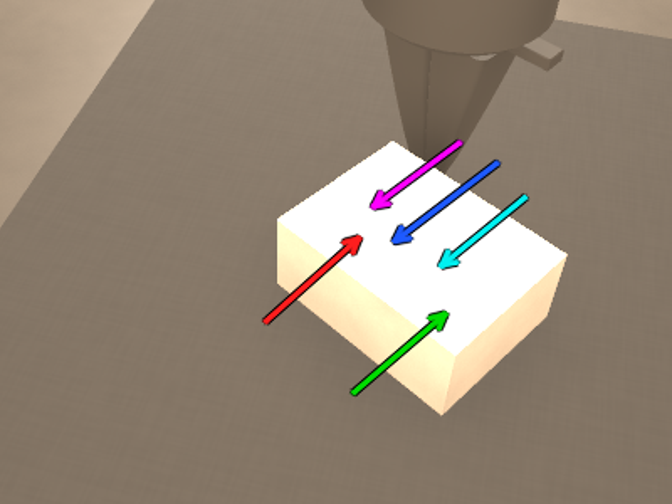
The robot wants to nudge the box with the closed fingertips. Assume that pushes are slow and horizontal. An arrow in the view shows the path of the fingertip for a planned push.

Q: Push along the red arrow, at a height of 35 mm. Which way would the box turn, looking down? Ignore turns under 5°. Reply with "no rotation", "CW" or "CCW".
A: CW
